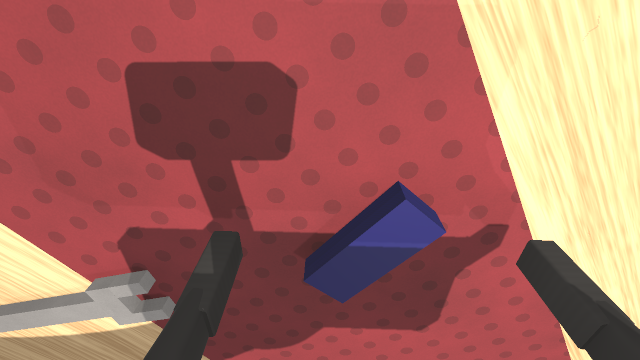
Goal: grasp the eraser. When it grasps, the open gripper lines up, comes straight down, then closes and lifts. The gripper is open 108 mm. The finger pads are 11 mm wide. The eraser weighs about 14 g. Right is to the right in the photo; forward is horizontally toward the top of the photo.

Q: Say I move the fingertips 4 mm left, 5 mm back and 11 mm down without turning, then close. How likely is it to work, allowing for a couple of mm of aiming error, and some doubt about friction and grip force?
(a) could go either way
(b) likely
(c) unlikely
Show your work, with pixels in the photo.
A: Open fingertips: (241, 234) and (493, 241)
Their height above the table: 6 mm
Way in: clear.
The fingers overlap it by 7 mm from their tips.
Width at the pads: 36 mm
Once gripped, the pads press on it about 5° from head-on.
Weight: about 14 g
Center of mass: (368, 247), 6 mm horizontally from the middle of where it's gripped
The pads can hold that.
Answer: b
